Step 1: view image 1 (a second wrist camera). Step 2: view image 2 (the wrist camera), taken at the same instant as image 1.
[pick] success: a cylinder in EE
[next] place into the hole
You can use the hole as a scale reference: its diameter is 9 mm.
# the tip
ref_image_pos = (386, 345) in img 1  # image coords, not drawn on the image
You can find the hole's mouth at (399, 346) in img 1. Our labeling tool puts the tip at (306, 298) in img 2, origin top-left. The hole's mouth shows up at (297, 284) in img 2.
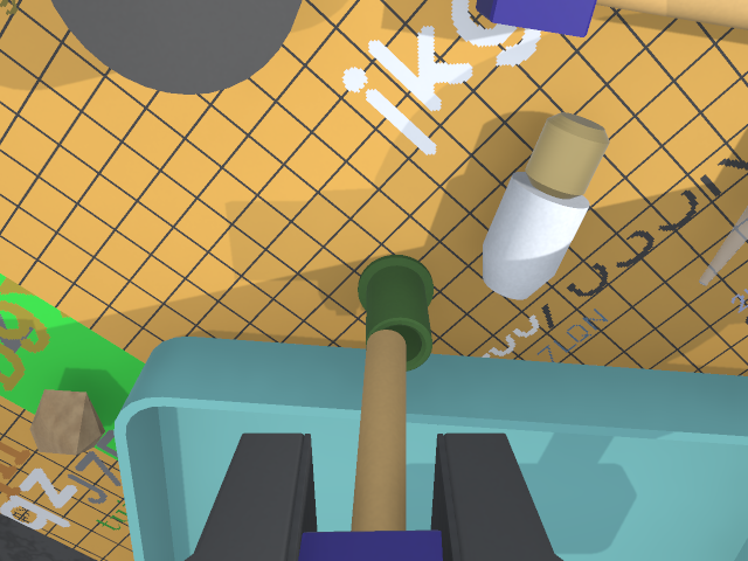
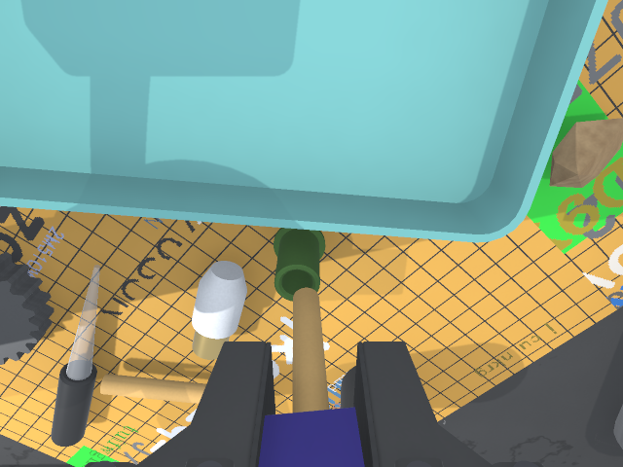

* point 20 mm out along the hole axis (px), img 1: (403, 416)
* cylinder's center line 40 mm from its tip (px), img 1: (378, 530)
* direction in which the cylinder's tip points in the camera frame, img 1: [0.04, -0.53, 0.84]
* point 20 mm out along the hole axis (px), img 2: (294, 332)
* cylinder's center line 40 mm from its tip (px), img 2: (311, 415)
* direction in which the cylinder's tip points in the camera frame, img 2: [-0.04, -0.45, 0.89]
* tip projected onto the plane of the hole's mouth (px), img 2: (306, 291)
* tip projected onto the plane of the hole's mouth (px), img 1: (386, 335)

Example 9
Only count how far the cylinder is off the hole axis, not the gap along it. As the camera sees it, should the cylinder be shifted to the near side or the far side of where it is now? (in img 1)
the far side

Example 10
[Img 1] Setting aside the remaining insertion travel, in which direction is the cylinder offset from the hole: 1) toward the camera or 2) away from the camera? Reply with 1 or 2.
1

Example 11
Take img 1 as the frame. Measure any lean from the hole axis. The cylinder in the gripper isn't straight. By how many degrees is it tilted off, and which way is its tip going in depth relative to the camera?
3°, tip toward the camera

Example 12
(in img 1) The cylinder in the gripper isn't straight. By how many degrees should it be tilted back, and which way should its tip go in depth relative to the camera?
3°, tip away from the camera

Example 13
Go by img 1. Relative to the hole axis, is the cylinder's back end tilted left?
yes

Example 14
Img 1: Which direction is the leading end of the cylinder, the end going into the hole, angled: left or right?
right
